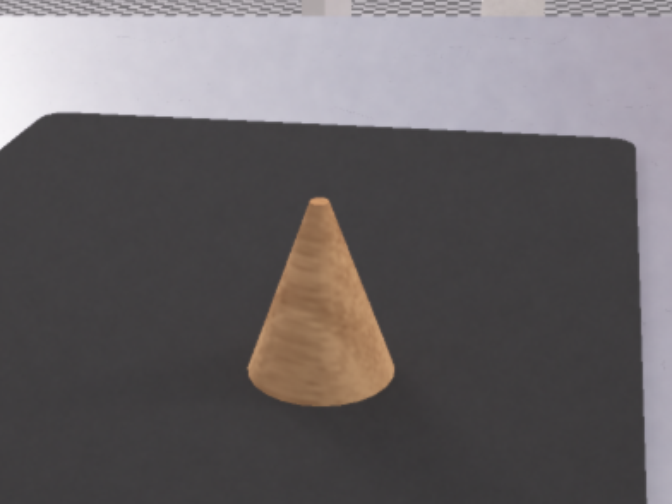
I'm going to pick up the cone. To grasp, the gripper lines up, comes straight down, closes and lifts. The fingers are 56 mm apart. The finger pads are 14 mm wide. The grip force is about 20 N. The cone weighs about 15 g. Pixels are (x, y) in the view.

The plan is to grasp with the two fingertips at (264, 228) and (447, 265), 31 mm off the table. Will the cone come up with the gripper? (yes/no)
no
